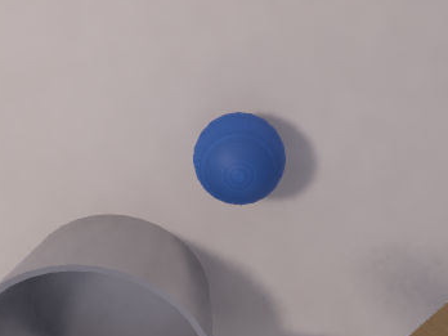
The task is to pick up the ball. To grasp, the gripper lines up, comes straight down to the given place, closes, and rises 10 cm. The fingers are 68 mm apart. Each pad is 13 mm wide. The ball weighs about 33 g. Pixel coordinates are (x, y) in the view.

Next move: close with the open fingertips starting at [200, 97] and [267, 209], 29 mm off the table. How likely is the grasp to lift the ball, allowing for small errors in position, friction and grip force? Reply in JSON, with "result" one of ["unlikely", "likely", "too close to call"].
{"result": "likely"}
